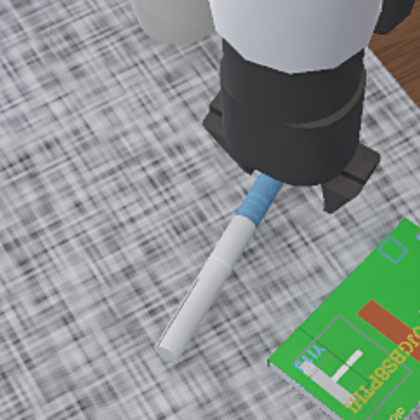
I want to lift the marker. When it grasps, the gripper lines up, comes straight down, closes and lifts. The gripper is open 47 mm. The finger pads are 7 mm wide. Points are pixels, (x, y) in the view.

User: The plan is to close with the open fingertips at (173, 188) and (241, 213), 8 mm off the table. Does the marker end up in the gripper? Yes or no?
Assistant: No
